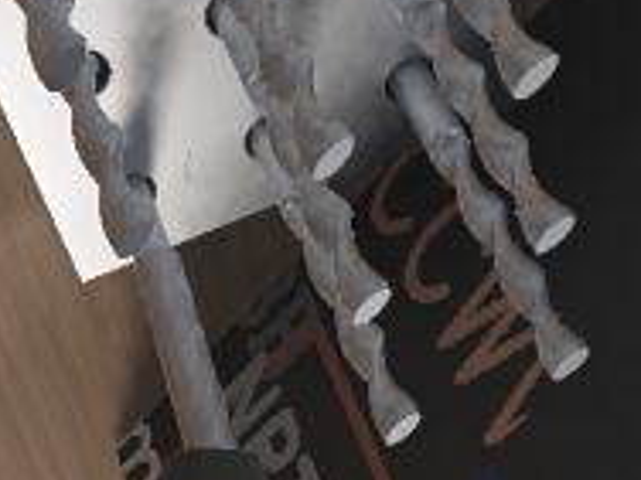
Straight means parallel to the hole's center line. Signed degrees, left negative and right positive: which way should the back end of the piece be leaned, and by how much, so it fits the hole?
+3°

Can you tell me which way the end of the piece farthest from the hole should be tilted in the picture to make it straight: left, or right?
Right
